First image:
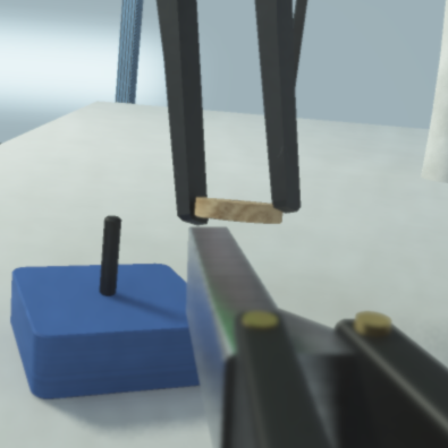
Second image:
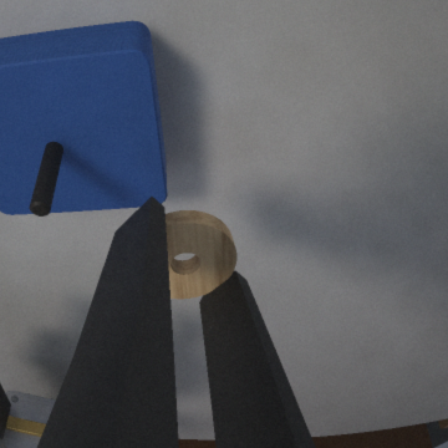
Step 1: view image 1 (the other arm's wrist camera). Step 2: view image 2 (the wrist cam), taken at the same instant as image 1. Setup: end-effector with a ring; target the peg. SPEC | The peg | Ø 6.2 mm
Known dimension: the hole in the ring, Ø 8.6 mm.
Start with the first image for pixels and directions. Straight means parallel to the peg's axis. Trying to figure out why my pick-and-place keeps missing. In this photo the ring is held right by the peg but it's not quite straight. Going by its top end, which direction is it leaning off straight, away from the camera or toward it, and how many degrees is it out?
Away from the camera, 10°
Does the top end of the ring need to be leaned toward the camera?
Yes
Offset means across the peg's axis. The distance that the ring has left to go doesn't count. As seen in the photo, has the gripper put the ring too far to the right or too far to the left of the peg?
It has put it too far to the right.
